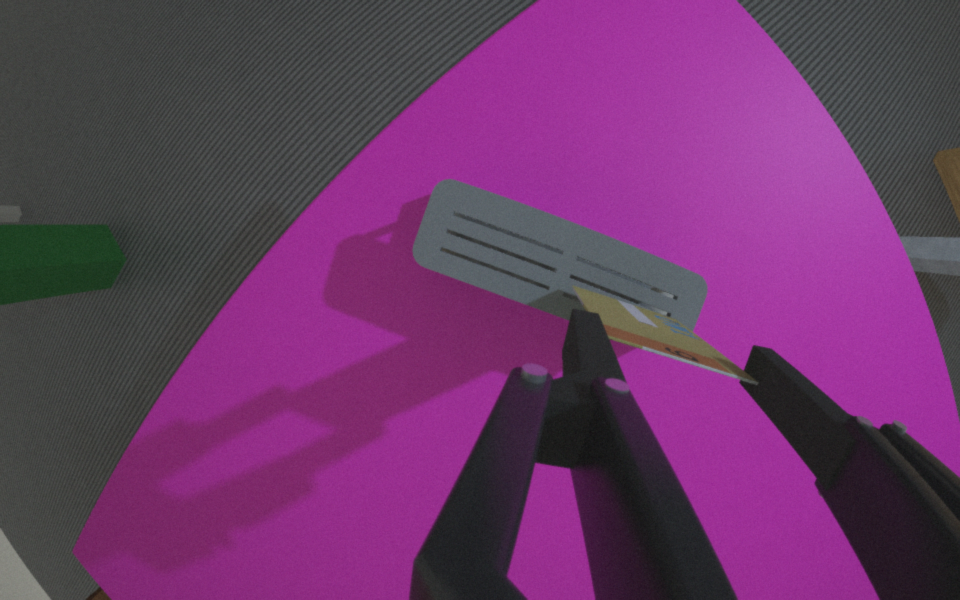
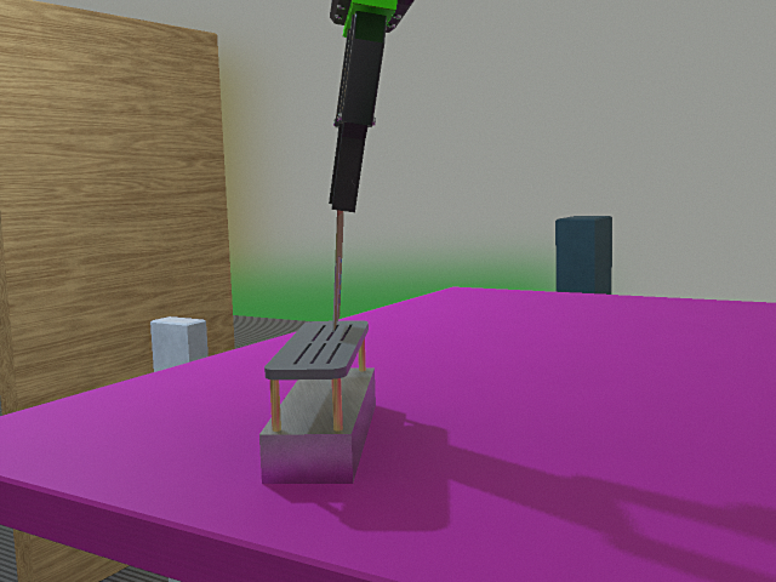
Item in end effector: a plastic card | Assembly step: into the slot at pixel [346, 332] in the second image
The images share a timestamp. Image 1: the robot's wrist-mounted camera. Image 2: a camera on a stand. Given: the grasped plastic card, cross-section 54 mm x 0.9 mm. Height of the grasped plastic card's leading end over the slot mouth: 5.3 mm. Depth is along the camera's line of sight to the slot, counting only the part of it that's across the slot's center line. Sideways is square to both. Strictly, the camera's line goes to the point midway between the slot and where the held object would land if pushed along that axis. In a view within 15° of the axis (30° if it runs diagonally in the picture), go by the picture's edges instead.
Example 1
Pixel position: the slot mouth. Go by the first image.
(615, 313)
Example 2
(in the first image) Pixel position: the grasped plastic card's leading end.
(625, 303)
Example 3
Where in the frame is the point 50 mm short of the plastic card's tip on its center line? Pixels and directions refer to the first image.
(653, 330)
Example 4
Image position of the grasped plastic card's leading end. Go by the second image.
(336, 323)
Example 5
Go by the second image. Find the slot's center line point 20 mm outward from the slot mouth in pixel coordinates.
(345, 301)
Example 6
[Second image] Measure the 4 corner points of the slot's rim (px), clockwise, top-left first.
(349, 324), (352, 324), (342, 340), (340, 340)
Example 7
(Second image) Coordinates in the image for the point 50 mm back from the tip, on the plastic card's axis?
(339, 246)
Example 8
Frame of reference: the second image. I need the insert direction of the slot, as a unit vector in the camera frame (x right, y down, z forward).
[0.03, 0.99, 0.13]
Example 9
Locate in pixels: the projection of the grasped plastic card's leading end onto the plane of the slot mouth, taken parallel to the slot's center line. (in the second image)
(336, 331)
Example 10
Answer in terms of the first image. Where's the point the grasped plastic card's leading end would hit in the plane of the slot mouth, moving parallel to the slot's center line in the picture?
(622, 301)
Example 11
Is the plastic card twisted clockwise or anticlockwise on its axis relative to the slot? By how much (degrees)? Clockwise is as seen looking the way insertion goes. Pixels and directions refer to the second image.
Anticlockwise, 3°
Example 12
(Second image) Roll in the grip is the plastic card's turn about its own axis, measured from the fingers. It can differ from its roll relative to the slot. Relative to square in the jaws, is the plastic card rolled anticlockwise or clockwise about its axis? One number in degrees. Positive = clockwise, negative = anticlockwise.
6
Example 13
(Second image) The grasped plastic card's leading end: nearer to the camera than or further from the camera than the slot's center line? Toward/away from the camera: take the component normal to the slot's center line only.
Further
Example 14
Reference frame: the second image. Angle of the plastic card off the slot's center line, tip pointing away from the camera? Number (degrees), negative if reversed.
1
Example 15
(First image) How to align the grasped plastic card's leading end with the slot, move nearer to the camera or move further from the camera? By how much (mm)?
Nearer, 0.2 mm
